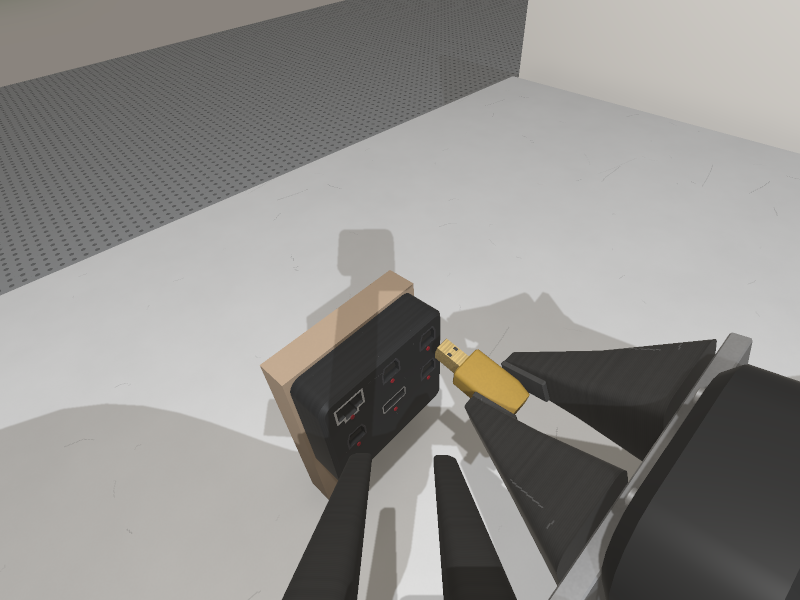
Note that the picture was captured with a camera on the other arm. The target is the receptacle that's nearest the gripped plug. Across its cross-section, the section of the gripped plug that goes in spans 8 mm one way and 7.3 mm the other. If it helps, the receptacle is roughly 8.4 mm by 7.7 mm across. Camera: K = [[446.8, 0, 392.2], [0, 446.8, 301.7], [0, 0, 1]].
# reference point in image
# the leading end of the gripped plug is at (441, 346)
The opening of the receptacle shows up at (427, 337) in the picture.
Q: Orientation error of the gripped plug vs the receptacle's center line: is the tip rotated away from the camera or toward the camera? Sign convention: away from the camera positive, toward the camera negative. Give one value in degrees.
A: -8

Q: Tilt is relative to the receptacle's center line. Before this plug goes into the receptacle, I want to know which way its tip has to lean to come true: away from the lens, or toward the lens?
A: Away from the lens

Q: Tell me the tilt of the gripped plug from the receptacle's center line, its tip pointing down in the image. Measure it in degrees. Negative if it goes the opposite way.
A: -6

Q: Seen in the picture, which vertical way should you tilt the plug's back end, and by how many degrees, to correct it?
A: Up, 6°
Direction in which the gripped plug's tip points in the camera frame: [-0.71, -0.58, 0.40]
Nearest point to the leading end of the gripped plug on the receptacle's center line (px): (441, 346)
